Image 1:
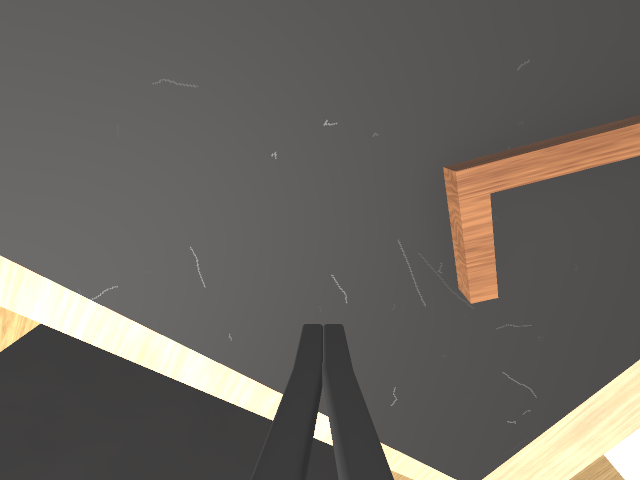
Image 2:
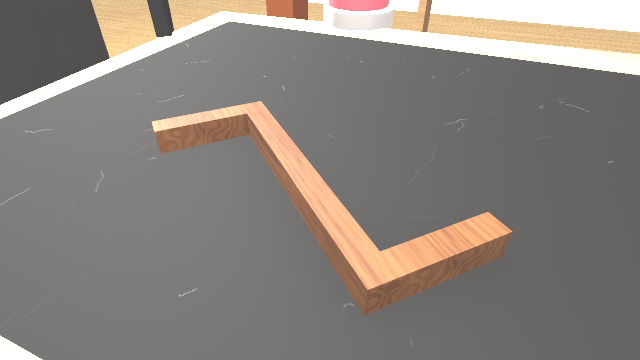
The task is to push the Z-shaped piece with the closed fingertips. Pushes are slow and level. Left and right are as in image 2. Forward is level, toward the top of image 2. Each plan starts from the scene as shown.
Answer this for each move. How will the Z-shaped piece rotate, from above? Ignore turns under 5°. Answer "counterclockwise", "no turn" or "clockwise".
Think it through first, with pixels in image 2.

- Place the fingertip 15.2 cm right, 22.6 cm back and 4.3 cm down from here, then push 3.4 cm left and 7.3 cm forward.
Center of mass: [298, 178]
Path: [426, 356] to [325, 214]
Looking along the push, its line passes 0.2 cm right of the center of mass.
That leaves almost no lever to turn it.
Answer: no turn

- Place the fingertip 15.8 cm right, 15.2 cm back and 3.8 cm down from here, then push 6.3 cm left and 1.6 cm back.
Center of mass: [298, 178]
Path: [405, 204] to [274, 227]
Looking along the push, its line passes 3.7 cm left of the center of mass.
Pushing on the left turns it clockwise.
Answer: clockwise
